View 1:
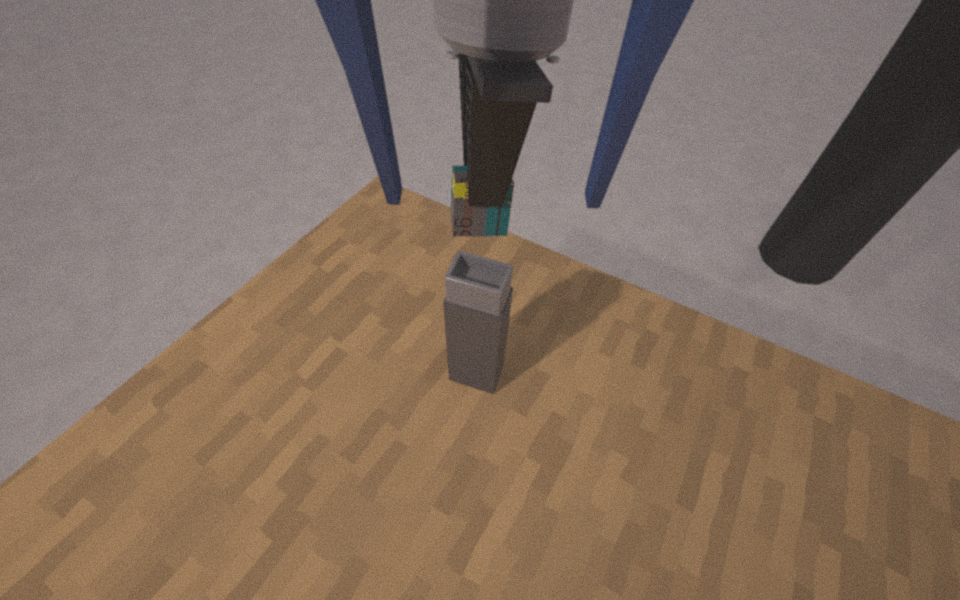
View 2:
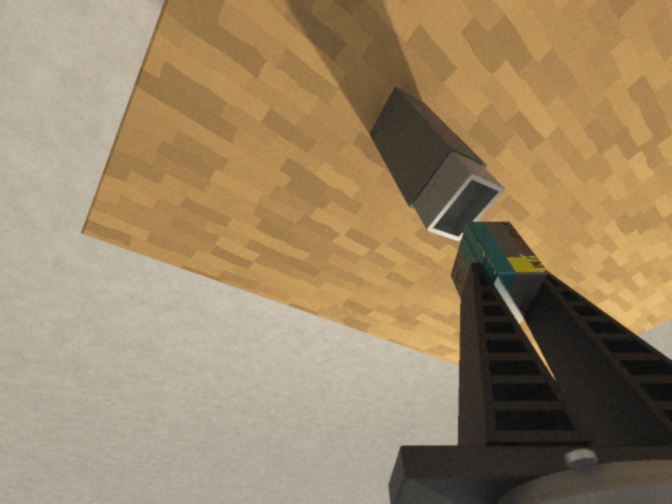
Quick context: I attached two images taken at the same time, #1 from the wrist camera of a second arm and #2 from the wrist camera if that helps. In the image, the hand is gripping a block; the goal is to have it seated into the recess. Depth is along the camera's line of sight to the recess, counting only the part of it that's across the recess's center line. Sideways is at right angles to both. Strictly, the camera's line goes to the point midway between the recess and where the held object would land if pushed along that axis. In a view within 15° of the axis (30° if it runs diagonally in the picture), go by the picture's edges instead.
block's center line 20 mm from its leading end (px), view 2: [495, 281]
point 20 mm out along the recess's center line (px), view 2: [484, 236]
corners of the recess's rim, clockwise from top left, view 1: [460, 253], [508, 266], [499, 288], [449, 275]
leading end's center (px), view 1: [478, 227]
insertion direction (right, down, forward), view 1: [-0.02, 0.62, 0.79]

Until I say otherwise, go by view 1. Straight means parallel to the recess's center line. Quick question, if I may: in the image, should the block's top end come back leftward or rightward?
It should come back 3° leftward.

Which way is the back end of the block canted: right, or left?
It's canted right.

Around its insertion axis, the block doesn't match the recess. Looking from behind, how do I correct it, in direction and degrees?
Clockwise by 26°

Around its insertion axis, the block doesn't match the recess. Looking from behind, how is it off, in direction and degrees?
Counter-clockwise by 26°

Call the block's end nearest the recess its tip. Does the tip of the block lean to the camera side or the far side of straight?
It leans to the camera side, by 9°.
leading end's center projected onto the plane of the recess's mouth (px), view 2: [451, 212]
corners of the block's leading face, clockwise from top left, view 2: [467, 221], [506, 221], [486, 273], [451, 273]
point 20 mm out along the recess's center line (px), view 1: [480, 245]
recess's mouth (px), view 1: [479, 270]

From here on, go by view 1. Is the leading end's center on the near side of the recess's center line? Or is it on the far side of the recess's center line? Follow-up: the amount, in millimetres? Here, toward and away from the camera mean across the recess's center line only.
far side, 6.4 mm
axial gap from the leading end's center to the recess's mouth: 26.8 mm
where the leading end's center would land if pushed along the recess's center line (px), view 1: [477, 262]
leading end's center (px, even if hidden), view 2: [477, 249]
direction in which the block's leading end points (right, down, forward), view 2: [0.00, -0.63, 0.78]
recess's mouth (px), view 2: [464, 210]
